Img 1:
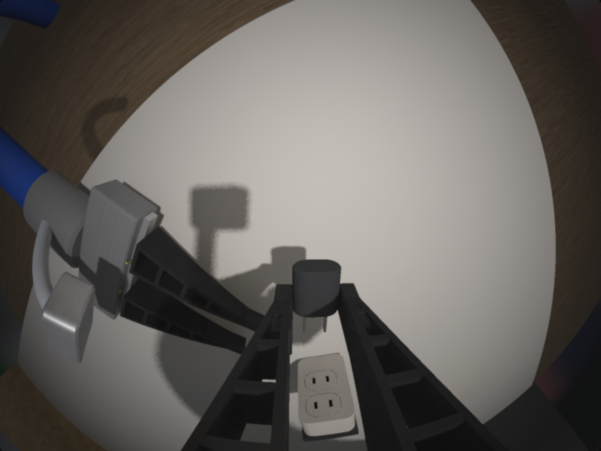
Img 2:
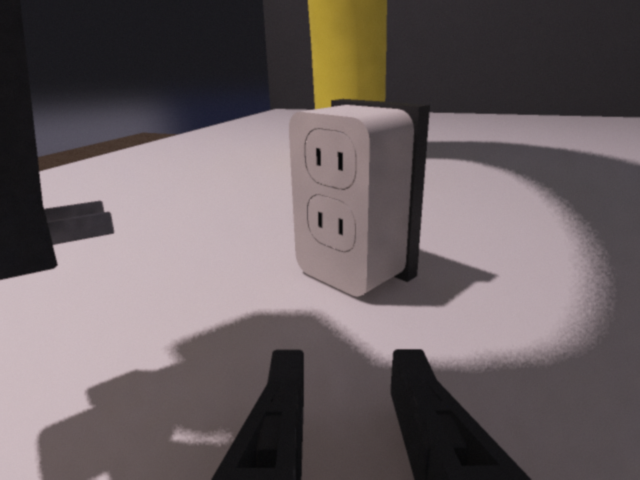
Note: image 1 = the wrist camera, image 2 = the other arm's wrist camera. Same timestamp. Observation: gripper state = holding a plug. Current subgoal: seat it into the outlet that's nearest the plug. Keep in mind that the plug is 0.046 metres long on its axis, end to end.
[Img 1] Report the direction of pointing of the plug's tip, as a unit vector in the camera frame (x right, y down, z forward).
[0.00, 0.96, 0.29]
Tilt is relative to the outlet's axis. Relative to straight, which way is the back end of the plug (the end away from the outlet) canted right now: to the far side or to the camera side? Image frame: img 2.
Far side
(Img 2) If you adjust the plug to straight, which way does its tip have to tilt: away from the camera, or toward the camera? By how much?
Away from the camera, 8.6 degrees
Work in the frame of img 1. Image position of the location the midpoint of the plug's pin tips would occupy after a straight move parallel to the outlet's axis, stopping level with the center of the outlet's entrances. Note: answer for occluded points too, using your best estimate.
(328, 402)
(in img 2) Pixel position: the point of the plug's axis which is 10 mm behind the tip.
(69, 222)
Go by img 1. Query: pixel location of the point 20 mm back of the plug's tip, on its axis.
(315, 304)
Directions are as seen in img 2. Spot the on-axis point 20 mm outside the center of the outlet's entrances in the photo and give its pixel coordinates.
(293, 168)
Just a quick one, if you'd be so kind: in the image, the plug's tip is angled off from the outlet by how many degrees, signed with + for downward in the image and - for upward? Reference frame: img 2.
+5.5°
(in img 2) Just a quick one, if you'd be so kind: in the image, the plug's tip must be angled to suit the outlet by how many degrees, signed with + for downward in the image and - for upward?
-5.5°
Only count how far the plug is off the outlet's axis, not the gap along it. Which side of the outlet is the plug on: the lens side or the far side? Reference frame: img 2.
the far side
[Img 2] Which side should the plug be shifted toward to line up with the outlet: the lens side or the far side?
the lens side
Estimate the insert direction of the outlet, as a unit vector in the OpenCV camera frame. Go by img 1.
[0.17, 0.95, 0.25]
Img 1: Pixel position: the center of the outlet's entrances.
(323, 404)
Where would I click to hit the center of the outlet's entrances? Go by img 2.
(329, 159)
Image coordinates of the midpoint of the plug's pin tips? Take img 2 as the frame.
(108, 216)
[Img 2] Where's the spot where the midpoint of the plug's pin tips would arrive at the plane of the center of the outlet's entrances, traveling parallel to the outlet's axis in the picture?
(322, 161)
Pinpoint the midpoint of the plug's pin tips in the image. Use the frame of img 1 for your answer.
(314, 329)
